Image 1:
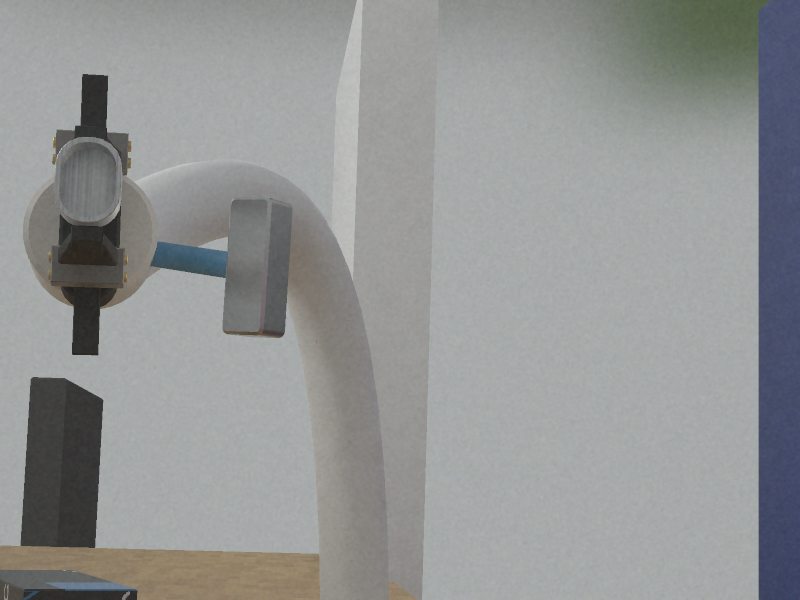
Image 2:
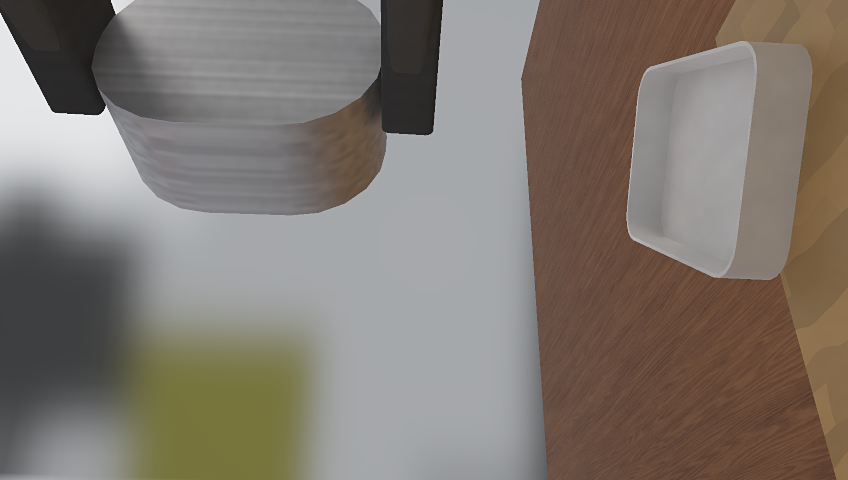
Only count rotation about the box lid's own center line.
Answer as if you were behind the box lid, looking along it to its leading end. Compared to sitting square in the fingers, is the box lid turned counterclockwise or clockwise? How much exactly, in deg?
1 degree counterclockwise
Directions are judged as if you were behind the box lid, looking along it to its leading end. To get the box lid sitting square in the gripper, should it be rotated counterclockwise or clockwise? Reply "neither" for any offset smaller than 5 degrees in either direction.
neither
